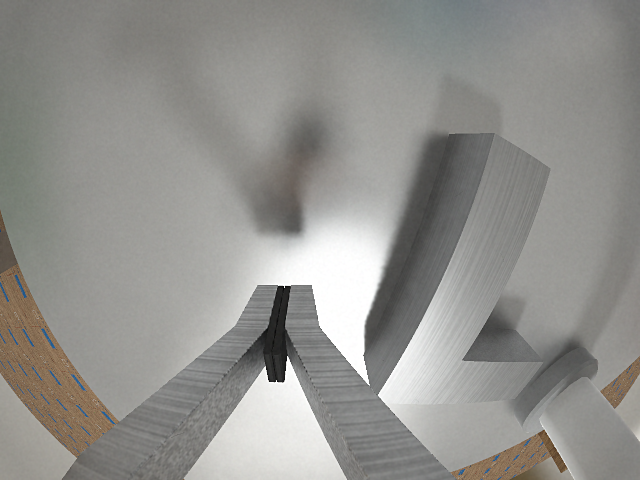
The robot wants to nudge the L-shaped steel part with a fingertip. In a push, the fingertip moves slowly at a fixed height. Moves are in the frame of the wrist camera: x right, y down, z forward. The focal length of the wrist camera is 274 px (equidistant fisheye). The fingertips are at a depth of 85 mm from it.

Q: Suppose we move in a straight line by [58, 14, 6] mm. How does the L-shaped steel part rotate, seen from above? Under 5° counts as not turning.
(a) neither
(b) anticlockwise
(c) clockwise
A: a

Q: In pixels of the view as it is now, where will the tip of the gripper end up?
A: [444, 328]

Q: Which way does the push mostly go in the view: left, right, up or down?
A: right

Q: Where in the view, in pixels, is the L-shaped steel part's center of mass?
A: [463, 318]

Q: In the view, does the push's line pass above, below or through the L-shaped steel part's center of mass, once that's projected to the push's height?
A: Through it
